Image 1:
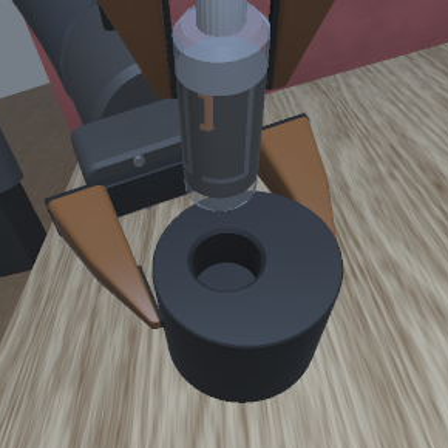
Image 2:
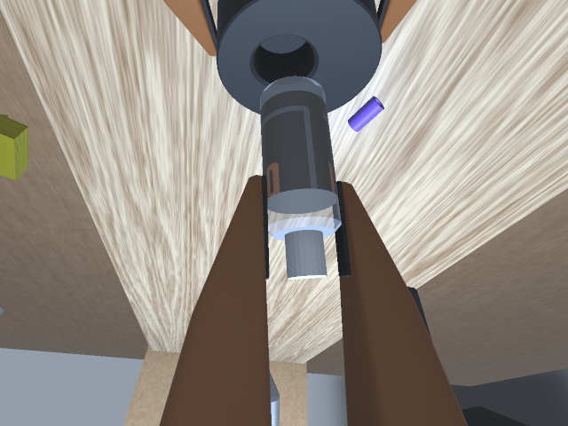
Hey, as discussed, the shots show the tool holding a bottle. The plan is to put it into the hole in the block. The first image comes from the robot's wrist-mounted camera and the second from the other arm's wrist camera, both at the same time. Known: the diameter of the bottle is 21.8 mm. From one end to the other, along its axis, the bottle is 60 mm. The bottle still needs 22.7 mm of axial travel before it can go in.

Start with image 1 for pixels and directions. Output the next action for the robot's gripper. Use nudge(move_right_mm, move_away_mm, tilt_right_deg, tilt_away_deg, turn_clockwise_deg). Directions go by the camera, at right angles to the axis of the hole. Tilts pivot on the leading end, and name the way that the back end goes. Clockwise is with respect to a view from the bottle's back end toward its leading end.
nudge(2.0, -9.5, 0, -1, 0)
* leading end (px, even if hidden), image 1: [220, 188]
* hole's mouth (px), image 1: [226, 258]
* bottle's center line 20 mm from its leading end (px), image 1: [220, 132]
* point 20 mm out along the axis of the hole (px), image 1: [227, 218]
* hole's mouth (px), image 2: [284, 65]
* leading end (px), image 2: [291, 96]
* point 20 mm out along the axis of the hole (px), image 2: [287, 108]
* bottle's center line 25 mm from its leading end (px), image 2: [297, 162]
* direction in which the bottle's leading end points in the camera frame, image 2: [-0.06, -0.95, 0.30]
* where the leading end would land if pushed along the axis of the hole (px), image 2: [288, 44]
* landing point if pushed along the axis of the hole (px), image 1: [220, 236]
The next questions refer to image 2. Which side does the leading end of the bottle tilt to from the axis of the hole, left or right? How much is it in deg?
1 deg left
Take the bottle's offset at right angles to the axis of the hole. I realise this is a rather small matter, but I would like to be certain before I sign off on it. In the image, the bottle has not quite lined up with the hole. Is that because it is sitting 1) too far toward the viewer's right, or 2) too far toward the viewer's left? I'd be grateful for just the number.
1
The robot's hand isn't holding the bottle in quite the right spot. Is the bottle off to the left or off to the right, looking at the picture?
It's off to the right.
